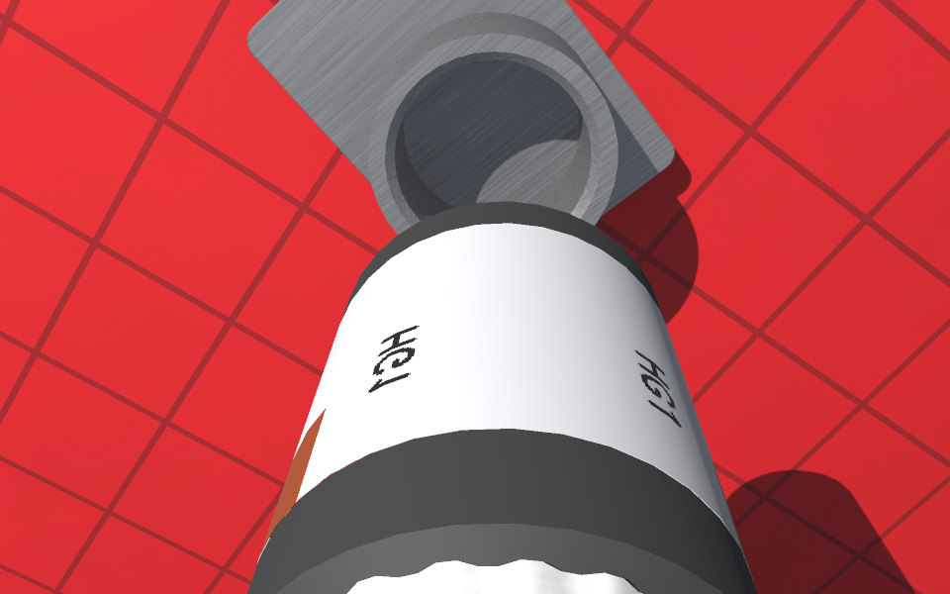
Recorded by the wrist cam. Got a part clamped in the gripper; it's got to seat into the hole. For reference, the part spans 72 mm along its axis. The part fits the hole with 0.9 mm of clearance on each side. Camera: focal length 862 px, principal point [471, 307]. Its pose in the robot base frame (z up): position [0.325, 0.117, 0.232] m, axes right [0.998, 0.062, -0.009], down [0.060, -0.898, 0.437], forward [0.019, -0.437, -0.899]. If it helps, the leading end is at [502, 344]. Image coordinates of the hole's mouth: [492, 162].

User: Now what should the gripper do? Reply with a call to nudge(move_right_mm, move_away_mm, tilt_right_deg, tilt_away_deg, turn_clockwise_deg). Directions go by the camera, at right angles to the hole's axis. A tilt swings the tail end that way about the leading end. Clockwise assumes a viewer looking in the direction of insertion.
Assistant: nudge(-0.1, 0.1, 2, -2, 0)

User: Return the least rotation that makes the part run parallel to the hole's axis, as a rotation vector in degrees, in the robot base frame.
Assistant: [-2, 1, 0]

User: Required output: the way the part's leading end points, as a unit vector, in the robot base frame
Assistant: [0.02, 0.04, -1.00]

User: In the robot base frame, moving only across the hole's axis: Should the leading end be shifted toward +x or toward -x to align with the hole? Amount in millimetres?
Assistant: 0 mm

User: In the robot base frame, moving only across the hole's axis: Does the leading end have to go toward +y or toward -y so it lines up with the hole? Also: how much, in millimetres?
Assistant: 0 mm
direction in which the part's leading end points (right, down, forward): [0.03, -0.47, 0.88]
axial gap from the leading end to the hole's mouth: 85 mm
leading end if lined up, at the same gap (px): [501, 345]
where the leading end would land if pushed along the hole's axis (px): [493, 162]
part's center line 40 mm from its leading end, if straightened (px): [512, 552]
